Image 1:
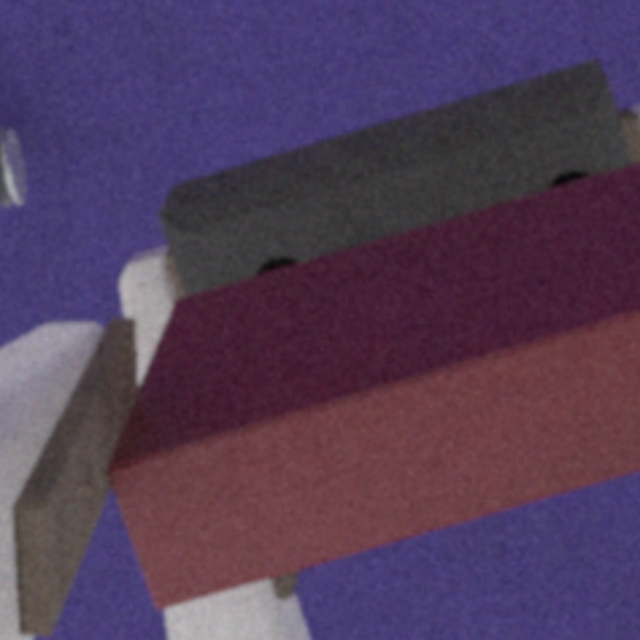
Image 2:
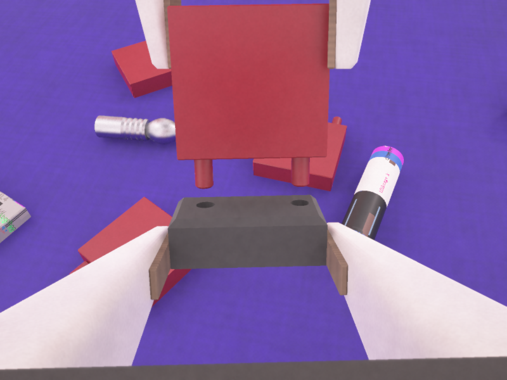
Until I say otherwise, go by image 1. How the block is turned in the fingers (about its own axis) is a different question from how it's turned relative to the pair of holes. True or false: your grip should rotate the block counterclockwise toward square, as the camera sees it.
False
